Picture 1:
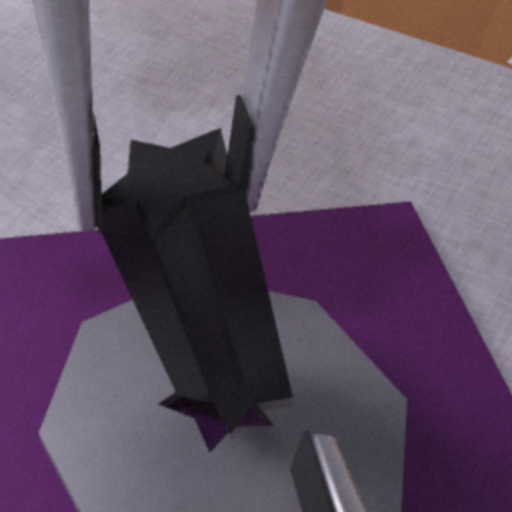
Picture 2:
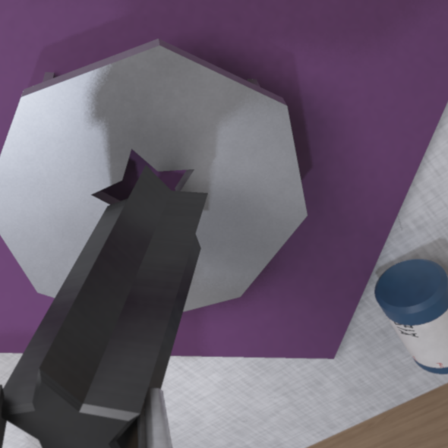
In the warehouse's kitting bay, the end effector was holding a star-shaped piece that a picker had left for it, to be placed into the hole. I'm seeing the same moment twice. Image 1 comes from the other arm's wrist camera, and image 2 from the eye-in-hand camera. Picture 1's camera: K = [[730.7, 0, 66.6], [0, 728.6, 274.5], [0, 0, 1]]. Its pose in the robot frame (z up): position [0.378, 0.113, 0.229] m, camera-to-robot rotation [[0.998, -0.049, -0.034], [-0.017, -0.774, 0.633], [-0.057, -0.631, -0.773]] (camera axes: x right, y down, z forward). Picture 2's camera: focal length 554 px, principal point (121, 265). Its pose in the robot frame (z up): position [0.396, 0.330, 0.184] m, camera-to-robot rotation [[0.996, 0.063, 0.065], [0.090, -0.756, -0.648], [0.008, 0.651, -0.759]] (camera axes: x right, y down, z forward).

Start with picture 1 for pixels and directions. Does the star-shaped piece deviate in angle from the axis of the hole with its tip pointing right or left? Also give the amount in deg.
15.9° right
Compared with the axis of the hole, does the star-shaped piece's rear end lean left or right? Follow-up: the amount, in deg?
15.9° left
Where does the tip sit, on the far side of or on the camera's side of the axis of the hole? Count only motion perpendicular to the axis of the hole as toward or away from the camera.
Far side
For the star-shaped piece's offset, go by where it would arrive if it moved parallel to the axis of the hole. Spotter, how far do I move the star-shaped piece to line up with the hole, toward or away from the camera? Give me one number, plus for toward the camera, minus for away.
+1.7 mm
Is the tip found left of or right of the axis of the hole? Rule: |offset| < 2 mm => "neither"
Right
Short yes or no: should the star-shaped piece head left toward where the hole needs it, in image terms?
Yes
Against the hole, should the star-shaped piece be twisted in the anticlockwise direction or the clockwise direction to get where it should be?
clockwise
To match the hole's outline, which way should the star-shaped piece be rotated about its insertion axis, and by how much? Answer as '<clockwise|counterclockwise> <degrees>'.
clockwise 1.6
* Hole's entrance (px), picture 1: (217, 398)
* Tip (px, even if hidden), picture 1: (235, 382)
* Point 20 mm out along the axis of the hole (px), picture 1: (224, 364)
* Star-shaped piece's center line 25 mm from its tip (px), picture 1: (219, 336)
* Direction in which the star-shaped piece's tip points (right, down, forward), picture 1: [0.34, 0.61, 0.72]
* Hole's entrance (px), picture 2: (146, 196)
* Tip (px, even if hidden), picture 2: (161, 212)
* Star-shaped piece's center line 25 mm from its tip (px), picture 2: (142, 256)
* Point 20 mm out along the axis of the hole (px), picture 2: (148, 231)
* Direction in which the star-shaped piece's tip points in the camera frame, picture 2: [0.27, -0.59, 0.76]
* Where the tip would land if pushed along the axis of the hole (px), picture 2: (159, 196)
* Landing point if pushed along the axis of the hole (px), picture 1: (231, 397)
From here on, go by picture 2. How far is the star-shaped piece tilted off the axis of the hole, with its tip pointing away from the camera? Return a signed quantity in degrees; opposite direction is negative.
4.8
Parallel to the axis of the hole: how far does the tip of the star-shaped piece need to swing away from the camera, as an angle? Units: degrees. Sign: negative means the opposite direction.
-4.8
